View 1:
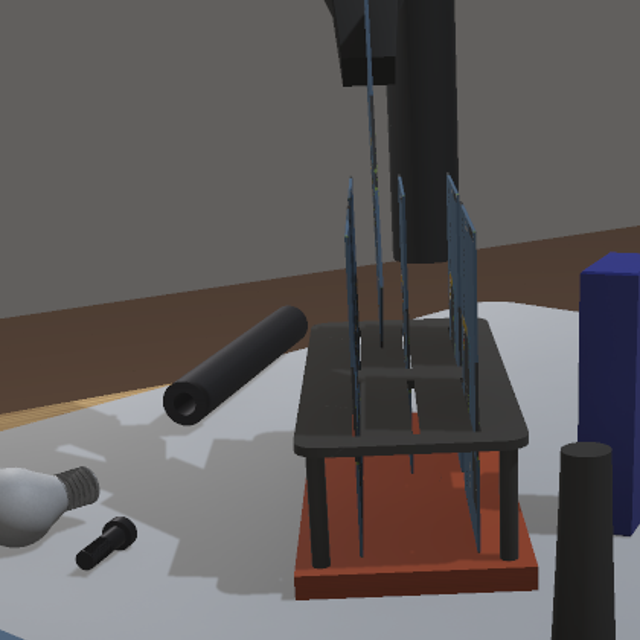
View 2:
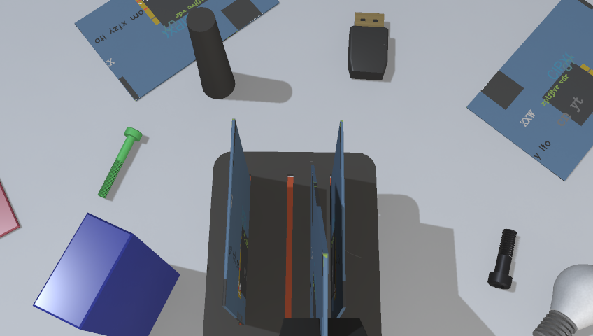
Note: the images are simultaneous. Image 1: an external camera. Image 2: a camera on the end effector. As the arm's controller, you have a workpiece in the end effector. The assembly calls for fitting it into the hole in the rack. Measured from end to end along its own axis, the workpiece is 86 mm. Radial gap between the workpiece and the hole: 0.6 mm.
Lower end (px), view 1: [381, 320]
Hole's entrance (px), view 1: [413, 405]
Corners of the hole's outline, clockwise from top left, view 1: [406, 380], [414, 380], [420, 433], [412, 434]
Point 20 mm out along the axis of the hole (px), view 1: [411, 334]
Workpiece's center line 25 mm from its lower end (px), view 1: [377, 233]
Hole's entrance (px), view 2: [289, 246]
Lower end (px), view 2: [312, 247]
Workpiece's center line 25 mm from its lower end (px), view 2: [314, 275]
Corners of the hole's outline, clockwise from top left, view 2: [287, 174], [293, 174], [291, 325], [284, 325]
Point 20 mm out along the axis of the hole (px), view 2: [288, 233]
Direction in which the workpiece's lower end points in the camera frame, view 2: [0.00, -0.18, 0.98]
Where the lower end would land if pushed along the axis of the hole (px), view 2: [310, 261]
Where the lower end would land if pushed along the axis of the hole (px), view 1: [385, 401]
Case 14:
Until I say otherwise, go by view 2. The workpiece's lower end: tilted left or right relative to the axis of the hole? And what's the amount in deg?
Left, 0.3 degrees
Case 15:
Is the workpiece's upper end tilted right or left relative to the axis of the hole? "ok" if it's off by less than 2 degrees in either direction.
ok
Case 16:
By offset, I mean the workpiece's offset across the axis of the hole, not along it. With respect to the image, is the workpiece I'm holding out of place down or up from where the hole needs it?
down
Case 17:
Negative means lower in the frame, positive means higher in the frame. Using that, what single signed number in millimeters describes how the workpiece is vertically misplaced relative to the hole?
-5.3 mm
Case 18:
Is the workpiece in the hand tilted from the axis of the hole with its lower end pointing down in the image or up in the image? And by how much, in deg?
Up, 30.0 degrees
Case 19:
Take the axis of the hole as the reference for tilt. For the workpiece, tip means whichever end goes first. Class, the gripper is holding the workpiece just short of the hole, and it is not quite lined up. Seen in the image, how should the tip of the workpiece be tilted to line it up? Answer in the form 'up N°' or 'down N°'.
down 30.0°
